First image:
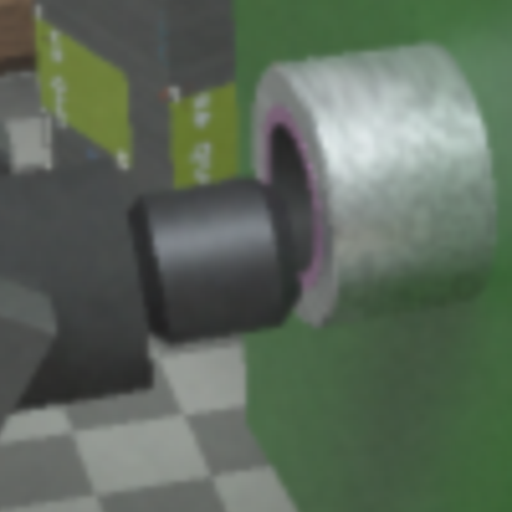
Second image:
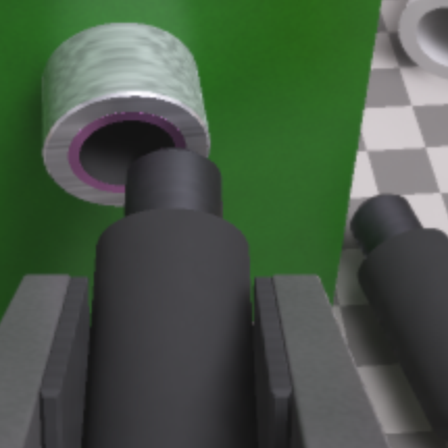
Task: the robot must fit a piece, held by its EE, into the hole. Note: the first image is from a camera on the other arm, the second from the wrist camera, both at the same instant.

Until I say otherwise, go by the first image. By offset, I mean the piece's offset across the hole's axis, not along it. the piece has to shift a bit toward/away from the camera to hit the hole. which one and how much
away, 5 mm

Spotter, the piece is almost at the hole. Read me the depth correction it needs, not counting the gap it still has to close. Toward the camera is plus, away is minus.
-5 mm

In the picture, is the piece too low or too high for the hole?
It's too low in the picture.

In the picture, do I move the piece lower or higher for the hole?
Move it higher in the picture.

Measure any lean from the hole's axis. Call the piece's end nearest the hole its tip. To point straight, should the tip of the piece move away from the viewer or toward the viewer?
away

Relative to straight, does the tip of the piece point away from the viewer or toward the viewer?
toward
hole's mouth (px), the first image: (291, 197)
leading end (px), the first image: (289, 248)
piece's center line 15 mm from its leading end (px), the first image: (119, 276)
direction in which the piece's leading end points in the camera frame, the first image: [0.96, -0.19, 0.22]
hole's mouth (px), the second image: (127, 153)
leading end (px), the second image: (174, 167)
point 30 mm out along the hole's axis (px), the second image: (146, 336)
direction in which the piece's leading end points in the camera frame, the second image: [0.00, -0.74, 0.67]
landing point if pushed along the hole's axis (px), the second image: (172, 156)
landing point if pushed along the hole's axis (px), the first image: (314, 244)

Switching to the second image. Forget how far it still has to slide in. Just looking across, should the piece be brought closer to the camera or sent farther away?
closer

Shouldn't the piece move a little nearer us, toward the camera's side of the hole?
Yes

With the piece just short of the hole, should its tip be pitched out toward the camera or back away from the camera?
Back away from the camera
